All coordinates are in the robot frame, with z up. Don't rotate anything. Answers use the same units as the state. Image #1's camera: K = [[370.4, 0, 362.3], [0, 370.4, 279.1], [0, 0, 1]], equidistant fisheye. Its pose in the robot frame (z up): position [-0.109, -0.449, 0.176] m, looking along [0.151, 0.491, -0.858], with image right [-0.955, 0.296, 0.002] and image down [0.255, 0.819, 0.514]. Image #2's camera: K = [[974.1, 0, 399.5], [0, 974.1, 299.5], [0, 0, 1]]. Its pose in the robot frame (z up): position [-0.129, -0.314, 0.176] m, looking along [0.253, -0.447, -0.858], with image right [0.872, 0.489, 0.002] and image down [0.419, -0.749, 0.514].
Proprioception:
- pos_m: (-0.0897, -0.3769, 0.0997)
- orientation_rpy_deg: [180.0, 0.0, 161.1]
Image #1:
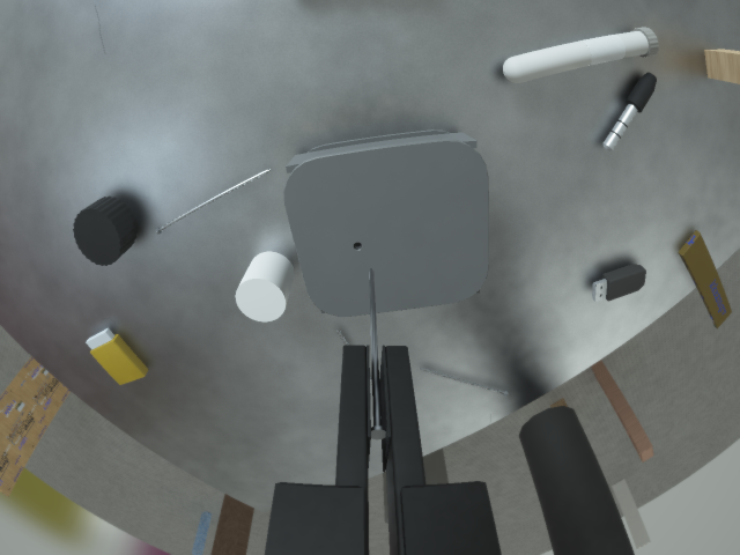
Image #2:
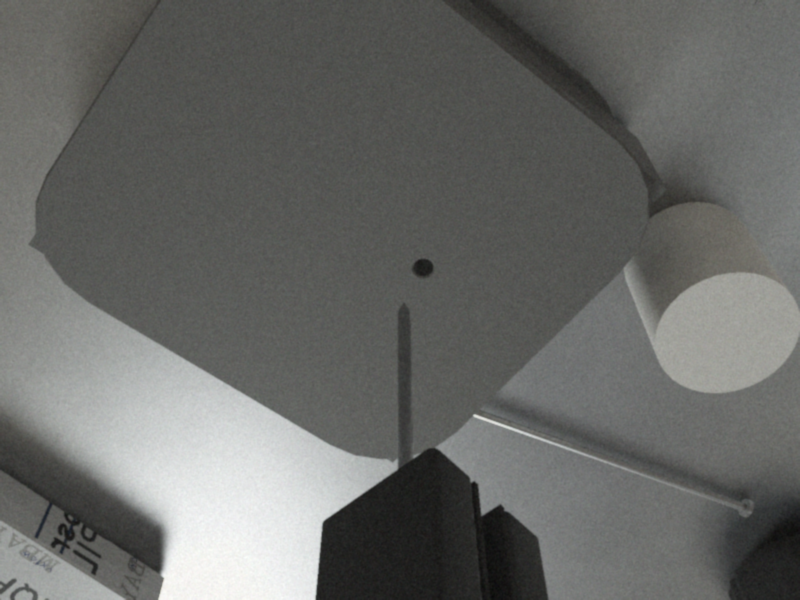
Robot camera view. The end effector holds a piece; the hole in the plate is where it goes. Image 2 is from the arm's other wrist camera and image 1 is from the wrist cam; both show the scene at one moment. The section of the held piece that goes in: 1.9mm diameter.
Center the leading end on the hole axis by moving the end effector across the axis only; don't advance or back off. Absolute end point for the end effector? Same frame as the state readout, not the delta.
(-0.0846, -0.3790, 0.0997)
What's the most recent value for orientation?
[180.0, 0.0, 161.1]
